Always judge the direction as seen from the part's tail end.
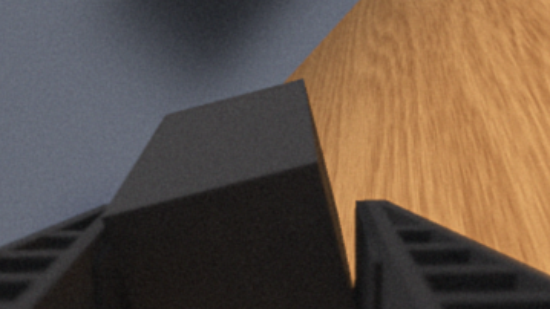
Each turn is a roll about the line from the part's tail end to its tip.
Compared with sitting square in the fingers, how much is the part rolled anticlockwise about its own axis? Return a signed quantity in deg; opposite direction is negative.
14
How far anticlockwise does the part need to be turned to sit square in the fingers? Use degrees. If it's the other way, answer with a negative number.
-14
